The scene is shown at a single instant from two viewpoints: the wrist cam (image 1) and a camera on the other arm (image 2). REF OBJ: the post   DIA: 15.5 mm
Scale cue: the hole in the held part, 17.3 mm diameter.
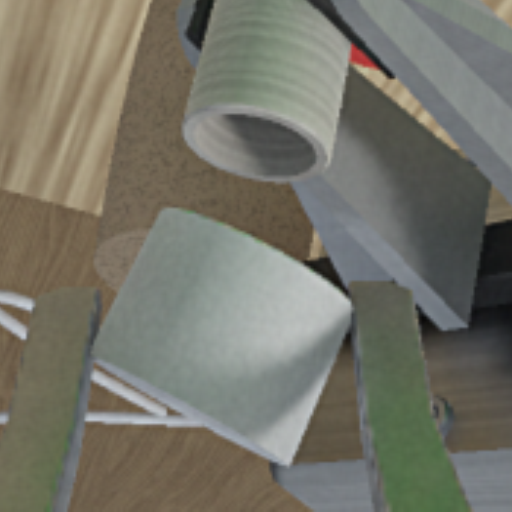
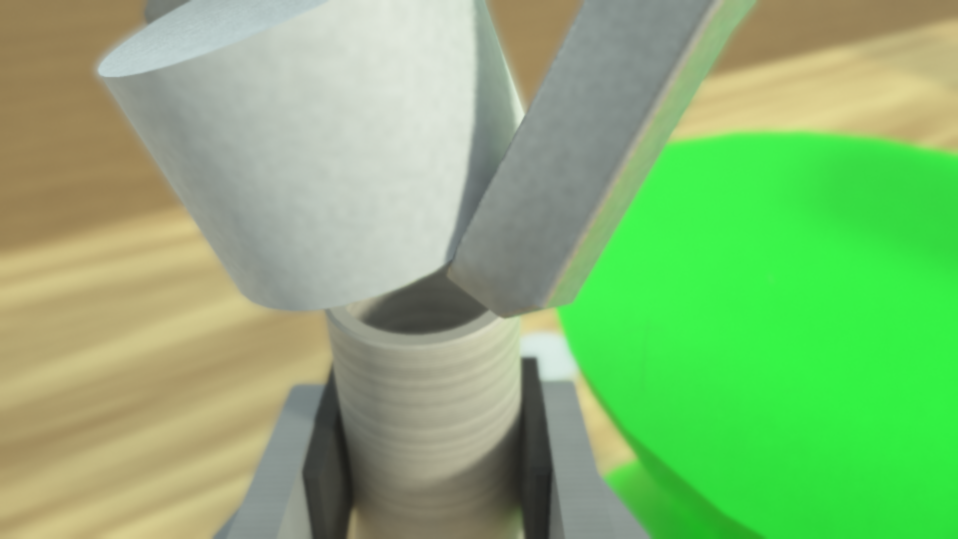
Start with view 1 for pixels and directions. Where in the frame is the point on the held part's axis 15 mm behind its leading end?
[186, 409]
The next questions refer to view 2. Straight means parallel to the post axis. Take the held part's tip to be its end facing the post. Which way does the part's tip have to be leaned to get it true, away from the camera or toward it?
Away
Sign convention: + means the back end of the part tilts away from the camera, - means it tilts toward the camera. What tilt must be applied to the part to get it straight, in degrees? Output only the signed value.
-4.5
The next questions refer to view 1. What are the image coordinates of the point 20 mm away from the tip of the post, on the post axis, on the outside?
[211, 343]
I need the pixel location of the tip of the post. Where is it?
[255, 146]
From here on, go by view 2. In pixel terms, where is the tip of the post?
[421, 281]
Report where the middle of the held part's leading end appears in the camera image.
[384, 208]
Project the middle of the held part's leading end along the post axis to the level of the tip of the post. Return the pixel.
[397, 321]
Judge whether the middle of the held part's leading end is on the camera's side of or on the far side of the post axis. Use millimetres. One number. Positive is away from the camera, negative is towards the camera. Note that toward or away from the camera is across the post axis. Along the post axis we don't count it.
-4.6
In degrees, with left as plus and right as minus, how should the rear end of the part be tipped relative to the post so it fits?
-18.1°
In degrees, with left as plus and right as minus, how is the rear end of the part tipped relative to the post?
+18.1°
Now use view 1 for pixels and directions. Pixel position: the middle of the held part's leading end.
[257, 259]
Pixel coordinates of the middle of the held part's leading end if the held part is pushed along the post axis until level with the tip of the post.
[275, 170]
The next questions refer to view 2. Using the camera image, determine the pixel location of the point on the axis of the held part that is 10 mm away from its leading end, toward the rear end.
[317, 69]
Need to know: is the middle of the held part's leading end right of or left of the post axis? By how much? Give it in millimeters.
Left, 2.1 mm
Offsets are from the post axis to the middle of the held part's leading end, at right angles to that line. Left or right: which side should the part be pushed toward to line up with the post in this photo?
right
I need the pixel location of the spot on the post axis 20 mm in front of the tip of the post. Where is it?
[401, 27]
